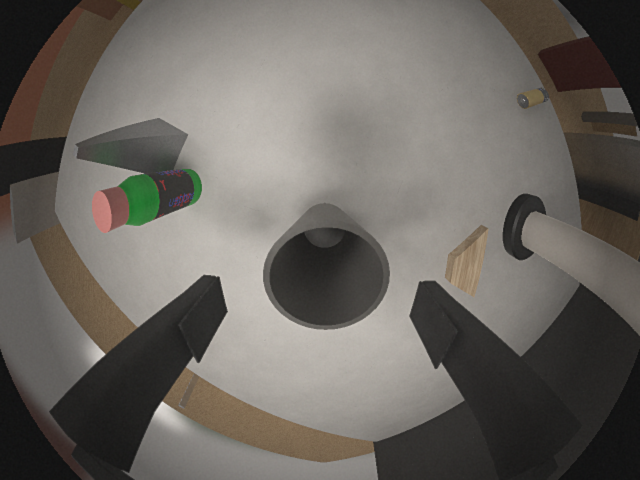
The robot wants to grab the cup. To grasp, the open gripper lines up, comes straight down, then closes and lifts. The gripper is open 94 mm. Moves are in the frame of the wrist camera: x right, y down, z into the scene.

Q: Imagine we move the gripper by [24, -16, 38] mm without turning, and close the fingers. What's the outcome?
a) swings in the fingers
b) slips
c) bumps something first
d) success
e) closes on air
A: c

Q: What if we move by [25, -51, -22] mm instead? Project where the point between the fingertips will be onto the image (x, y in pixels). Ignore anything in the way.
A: [386, 178]

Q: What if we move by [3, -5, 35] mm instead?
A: [324, 277]

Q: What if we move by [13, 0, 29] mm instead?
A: [341, 287]

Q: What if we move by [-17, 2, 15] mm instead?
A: [287, 297]

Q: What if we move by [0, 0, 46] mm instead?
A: [319, 281]

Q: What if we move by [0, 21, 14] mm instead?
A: [318, 330]

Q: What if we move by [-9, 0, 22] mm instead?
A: [303, 290]

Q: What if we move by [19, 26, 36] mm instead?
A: [347, 322]
